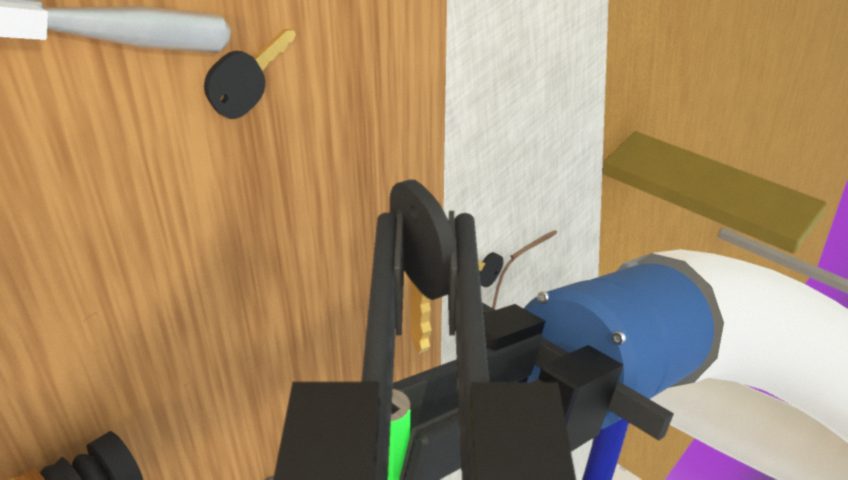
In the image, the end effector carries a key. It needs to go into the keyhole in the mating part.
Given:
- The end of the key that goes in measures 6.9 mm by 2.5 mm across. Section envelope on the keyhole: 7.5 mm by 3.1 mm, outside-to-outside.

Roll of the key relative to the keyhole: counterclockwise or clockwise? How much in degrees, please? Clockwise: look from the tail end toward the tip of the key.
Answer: Clockwise, 18 degrees
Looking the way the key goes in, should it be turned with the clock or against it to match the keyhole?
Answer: Against it
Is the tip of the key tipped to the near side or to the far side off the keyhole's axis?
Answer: Far side
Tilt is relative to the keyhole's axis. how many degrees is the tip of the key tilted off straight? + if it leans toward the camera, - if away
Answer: -4°
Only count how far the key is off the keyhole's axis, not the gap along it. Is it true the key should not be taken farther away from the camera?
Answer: Yes
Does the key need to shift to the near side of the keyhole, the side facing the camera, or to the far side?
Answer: near
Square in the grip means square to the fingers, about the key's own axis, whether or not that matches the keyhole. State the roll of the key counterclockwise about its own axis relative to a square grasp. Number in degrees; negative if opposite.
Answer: 29
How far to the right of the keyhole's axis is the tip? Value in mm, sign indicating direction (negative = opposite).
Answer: 9.2
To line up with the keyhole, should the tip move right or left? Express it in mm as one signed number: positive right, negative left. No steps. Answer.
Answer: -9.2
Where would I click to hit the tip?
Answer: (421, 349)
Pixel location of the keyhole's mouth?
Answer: (387, 404)
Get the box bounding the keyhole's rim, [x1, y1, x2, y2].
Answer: [373, 395, 400, 414]
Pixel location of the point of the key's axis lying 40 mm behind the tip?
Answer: (421, 227)
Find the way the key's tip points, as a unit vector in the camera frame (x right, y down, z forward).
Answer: [0.00, 0.81, 0.59]
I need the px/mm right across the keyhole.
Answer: 3.6
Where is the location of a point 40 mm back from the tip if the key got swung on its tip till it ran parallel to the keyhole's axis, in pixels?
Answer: (424, 221)
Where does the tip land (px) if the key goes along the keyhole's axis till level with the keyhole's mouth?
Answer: (419, 402)
